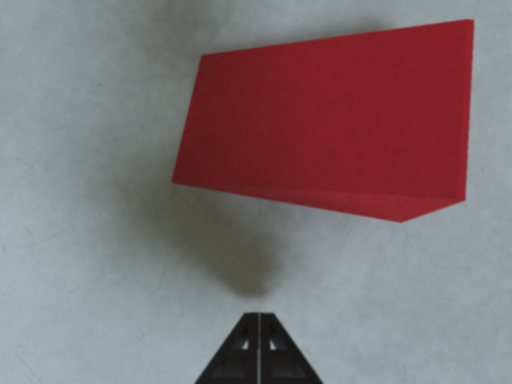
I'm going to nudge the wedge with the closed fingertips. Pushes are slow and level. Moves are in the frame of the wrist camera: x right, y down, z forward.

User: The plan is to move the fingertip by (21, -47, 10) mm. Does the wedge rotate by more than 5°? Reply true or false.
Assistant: false
